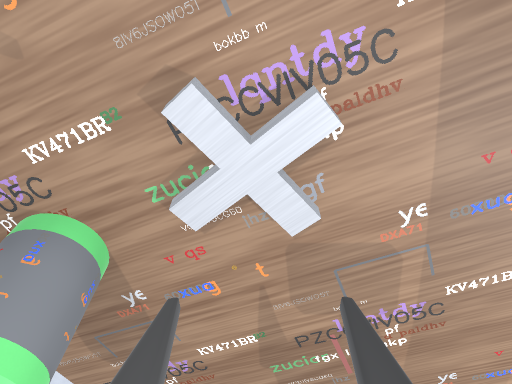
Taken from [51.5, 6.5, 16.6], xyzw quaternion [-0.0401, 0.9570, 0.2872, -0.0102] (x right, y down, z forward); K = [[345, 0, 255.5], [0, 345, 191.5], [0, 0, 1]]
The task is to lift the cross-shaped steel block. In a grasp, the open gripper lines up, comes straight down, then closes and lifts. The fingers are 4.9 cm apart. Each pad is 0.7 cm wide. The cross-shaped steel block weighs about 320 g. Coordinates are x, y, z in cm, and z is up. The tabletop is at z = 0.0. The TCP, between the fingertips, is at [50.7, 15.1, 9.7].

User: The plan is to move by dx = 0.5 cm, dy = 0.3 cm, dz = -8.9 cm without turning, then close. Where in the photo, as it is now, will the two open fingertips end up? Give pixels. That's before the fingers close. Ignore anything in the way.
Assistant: [202, 166] and [295, 166]

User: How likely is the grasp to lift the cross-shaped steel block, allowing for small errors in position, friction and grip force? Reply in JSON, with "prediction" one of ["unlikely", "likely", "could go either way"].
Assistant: {"prediction": "could go either way"}

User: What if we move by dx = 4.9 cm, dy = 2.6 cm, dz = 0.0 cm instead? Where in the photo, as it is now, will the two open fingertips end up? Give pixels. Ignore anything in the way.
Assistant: [36, 344] and [180, 343]
